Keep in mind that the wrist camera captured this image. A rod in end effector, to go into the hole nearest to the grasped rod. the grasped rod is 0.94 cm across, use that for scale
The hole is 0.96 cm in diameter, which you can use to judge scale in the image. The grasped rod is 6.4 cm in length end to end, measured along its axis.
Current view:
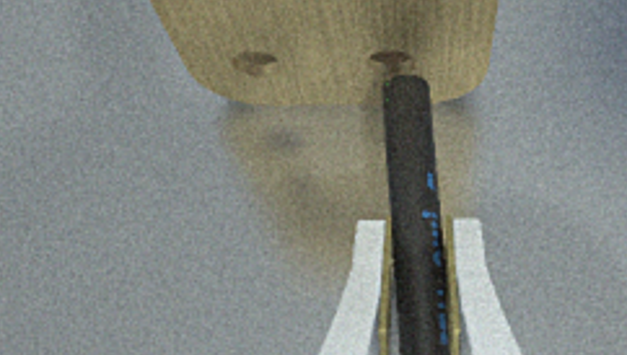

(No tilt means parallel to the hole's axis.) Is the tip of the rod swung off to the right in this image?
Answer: No.
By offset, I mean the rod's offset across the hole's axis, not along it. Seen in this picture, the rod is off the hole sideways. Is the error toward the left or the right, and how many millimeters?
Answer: Toward the right, 2.8 mm
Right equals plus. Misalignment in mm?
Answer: 2.8 mm
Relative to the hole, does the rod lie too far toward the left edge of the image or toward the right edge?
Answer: It lies too far toward the right edge.
